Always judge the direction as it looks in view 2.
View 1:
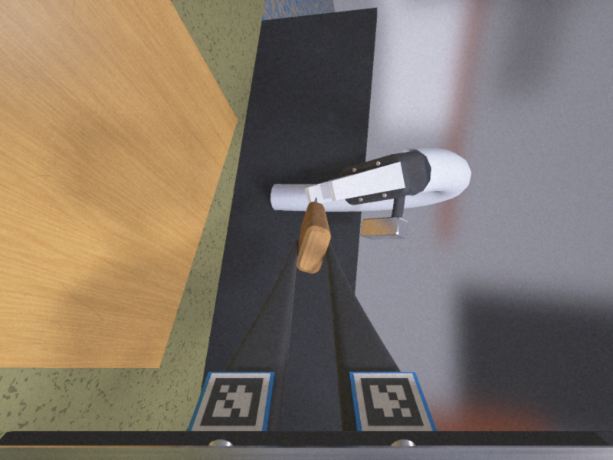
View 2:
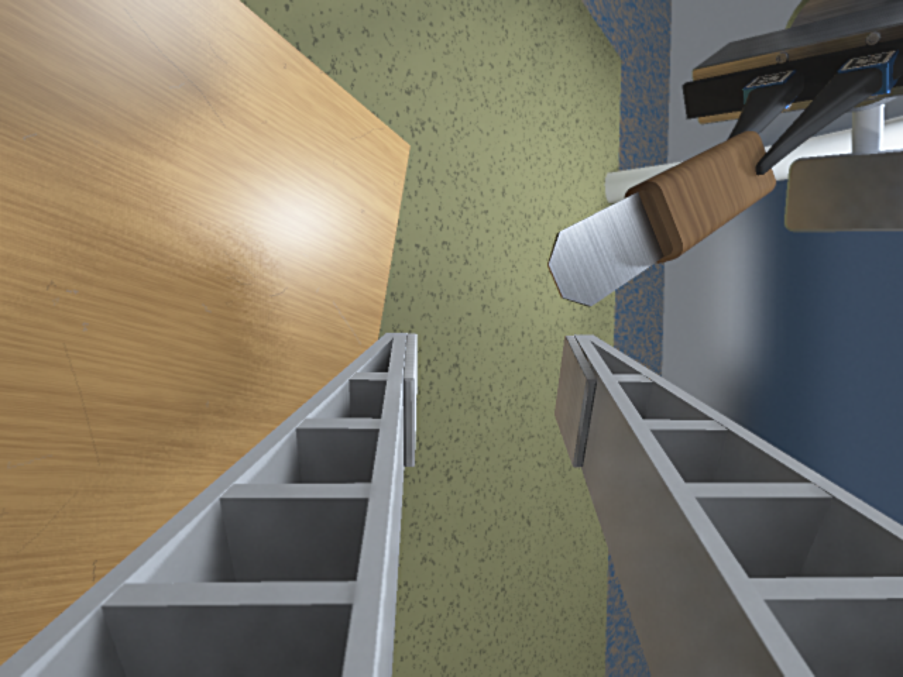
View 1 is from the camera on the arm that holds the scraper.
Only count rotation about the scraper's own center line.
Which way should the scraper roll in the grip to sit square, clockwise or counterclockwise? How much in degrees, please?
clockwise, 18°

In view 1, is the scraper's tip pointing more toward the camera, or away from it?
away

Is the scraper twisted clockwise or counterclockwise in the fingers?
counterclockwise
